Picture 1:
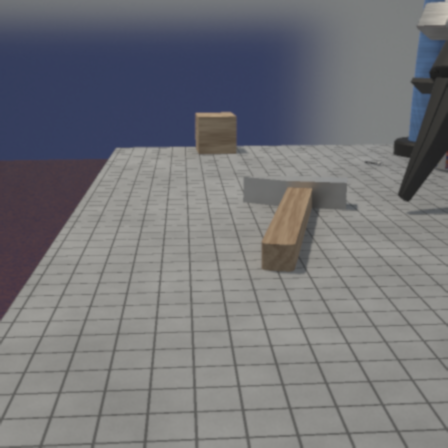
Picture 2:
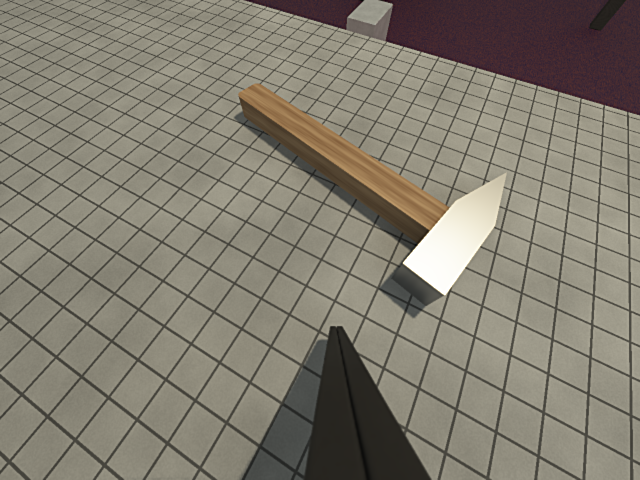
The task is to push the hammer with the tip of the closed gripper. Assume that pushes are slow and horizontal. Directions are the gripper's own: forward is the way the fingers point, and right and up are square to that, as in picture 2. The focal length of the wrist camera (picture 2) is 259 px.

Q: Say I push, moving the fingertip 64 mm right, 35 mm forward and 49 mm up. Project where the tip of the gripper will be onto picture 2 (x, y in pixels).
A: (435, 232)

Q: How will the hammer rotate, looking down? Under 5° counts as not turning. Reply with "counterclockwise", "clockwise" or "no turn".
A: no turn

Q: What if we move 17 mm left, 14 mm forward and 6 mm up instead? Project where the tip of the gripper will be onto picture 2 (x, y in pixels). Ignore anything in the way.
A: (303, 313)

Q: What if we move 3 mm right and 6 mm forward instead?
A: (340, 329)
